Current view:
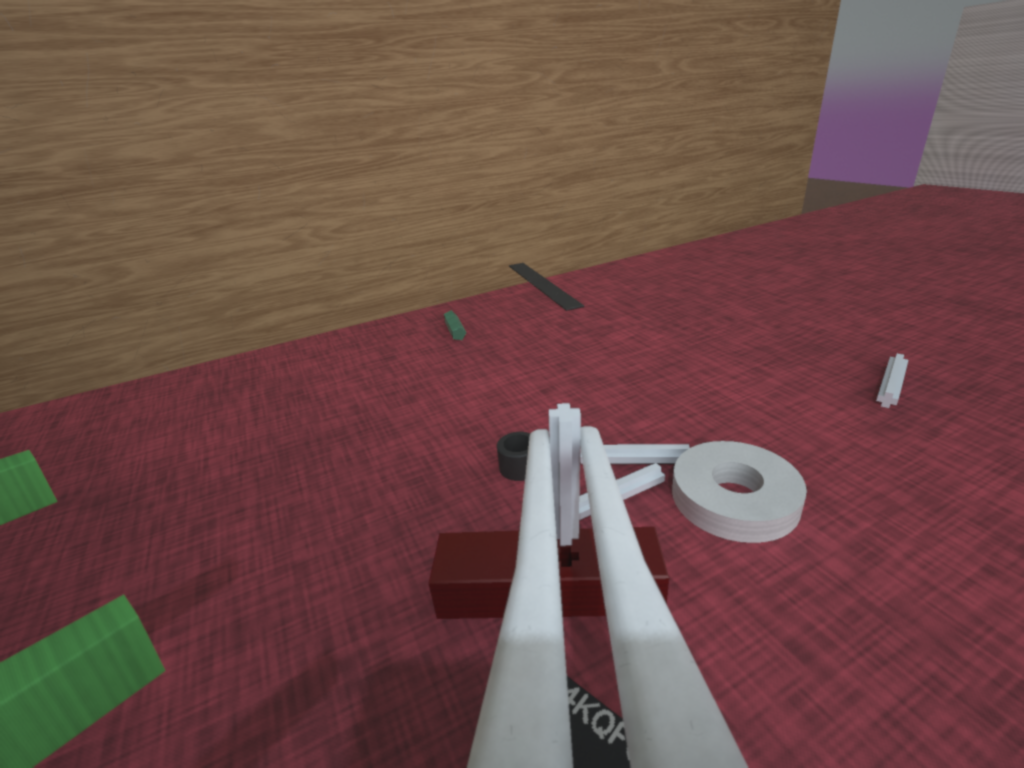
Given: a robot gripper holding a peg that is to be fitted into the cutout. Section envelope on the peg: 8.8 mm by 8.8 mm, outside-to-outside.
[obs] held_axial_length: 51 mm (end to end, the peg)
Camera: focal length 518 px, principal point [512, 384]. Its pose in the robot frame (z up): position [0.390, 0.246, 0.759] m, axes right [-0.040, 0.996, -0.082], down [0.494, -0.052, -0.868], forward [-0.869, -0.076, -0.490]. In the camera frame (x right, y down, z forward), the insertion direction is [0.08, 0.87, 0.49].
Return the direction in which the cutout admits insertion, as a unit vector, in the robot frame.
[0.00, 0.00, -1.00]
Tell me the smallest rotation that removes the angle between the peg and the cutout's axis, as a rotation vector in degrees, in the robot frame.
[2, -3, 0]
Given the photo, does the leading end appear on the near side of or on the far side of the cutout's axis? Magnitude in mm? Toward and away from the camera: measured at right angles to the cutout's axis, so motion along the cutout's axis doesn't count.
0.0 mm
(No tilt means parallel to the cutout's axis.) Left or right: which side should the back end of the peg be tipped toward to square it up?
Left
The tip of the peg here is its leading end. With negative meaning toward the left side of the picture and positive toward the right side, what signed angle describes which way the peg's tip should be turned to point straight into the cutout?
+1.6°
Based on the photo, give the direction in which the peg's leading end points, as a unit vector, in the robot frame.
[-0.05, -0.03, -1.00]
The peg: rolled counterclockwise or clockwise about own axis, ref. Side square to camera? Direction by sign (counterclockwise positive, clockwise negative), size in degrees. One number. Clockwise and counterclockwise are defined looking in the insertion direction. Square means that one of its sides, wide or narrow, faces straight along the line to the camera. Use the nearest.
3.7
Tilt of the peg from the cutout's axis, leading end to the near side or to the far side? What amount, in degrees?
far side, 3.1 degrees
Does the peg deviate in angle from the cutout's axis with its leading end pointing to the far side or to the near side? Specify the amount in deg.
far side, 3.1 degrees
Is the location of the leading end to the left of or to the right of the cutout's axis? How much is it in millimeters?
0.0 mm
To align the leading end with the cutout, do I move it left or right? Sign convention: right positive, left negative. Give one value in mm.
0.0
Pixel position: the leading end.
[565, 534]
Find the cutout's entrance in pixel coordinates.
[566, 556]
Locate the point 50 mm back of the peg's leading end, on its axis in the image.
[564, 414]
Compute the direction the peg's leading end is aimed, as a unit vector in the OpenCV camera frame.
[0.06, 0.84, 0.54]
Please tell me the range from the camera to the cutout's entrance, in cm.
19.0 cm
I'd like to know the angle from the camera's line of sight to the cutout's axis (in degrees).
42.0 degrees
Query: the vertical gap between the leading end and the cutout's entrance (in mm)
10.3 mm
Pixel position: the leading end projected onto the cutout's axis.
[565, 534]
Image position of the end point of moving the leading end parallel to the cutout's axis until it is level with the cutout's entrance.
[566, 556]
